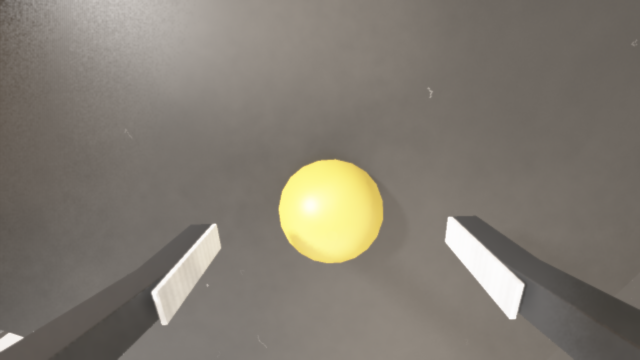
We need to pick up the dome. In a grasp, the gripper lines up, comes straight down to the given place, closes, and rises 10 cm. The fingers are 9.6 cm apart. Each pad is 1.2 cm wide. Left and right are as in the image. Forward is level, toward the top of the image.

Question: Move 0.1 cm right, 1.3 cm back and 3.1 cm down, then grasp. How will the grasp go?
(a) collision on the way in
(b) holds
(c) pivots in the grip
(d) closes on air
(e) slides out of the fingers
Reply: e
